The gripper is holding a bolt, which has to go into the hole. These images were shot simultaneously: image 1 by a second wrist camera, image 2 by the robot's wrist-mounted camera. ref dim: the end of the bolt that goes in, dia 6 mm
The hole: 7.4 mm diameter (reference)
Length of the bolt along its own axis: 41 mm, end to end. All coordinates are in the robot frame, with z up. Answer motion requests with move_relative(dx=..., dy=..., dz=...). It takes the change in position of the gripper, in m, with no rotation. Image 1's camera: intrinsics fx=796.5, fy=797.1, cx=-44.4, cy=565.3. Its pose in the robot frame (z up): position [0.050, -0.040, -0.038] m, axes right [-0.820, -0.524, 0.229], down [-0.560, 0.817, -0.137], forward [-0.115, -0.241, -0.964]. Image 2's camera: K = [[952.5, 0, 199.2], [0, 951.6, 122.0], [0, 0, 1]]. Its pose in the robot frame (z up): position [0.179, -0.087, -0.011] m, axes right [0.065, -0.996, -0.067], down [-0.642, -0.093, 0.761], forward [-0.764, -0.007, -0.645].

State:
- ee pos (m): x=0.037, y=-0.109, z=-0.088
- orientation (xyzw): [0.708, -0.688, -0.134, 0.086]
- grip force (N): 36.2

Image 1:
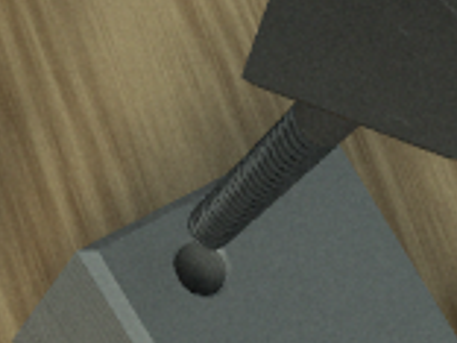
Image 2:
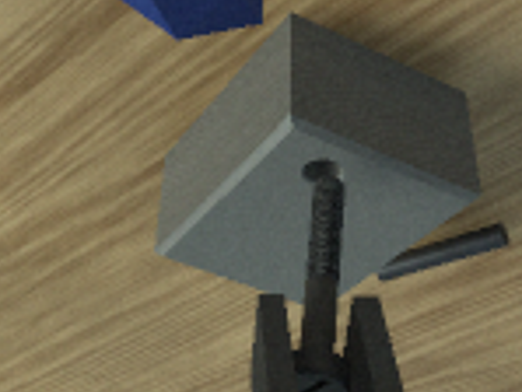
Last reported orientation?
[0.708, -0.688, -0.134, 0.086]
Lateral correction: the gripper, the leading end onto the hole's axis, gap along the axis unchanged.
move_relative(dx=-0.003, dy=0.001, dz=0.000)
